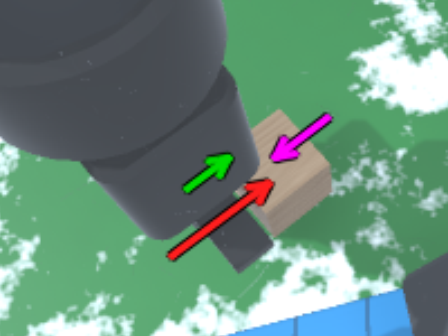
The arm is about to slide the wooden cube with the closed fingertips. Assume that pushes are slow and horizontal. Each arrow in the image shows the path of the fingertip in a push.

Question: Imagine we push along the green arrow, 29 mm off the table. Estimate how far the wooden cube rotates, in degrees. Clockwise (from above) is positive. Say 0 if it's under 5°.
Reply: 11
